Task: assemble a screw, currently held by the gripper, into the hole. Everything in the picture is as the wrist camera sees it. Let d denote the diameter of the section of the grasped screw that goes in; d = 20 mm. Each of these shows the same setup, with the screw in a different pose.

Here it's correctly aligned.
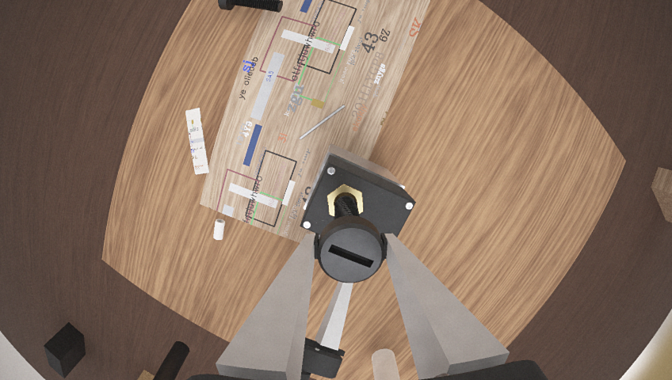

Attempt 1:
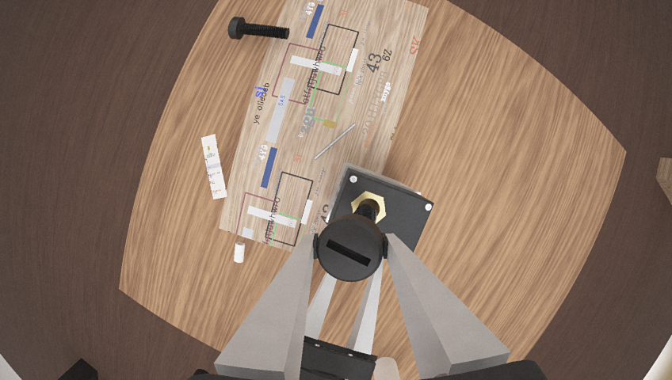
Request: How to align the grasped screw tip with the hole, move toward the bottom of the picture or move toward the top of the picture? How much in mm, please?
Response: 0.4 mm up

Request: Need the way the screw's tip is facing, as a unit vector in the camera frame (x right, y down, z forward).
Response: [0.20, -0.14, 0.97]

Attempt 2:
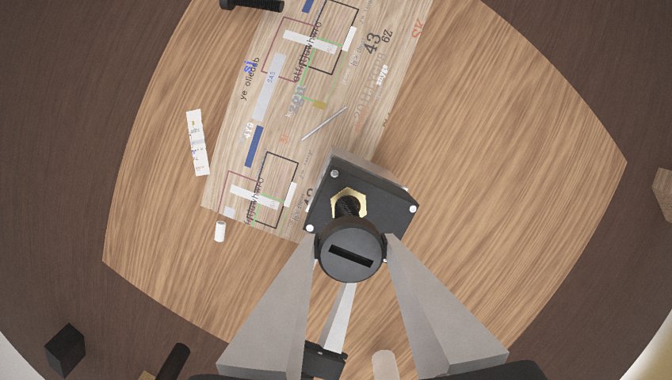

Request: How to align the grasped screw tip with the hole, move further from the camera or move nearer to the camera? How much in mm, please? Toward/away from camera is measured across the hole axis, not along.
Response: 2.3 mm further

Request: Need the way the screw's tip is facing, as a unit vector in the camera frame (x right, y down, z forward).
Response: [0.00, -0.24, 0.97]

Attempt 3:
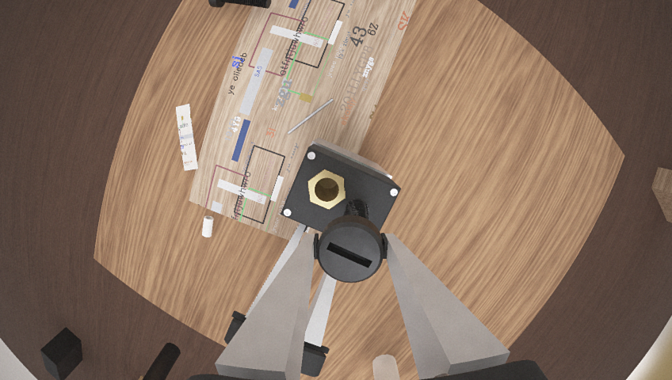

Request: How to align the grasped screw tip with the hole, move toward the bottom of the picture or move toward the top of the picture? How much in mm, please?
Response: 16.5 mm up

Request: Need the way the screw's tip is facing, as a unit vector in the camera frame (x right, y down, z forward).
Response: [0.12, -0.21, 0.97]

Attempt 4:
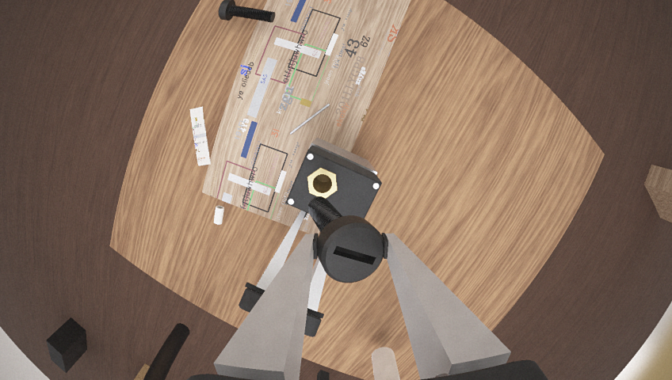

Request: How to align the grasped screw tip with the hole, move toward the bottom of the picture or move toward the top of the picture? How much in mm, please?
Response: 5.2 mm up

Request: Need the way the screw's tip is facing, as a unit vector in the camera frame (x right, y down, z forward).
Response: [-0.27, -0.23, 0.93]

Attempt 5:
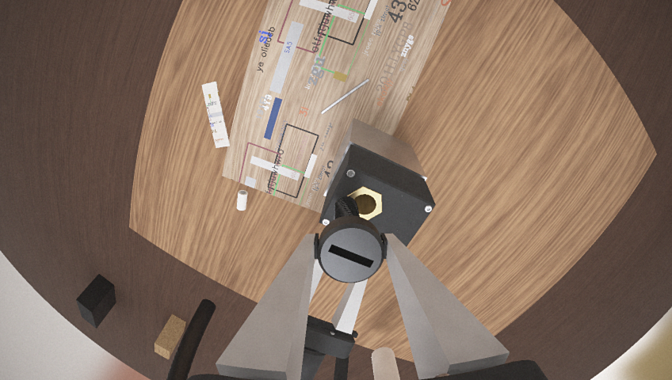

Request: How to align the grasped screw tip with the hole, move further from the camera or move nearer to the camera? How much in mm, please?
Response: 1.5 mm further

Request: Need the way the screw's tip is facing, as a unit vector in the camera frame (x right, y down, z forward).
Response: [0.00, -0.24, 0.97]
